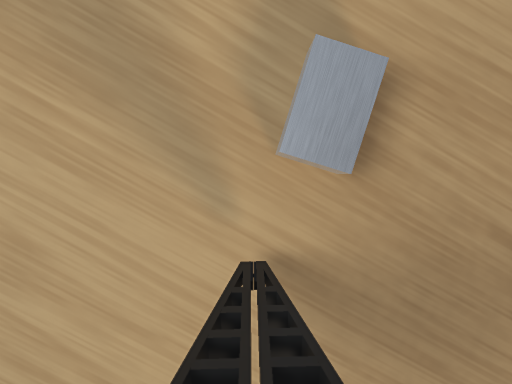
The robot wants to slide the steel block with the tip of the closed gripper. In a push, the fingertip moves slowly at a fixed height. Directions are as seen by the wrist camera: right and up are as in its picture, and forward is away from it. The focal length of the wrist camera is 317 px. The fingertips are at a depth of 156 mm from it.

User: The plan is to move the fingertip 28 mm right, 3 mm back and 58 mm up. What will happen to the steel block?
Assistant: It slides along with almost no turn.

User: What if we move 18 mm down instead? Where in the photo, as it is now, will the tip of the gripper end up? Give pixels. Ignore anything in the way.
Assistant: (253, 302)
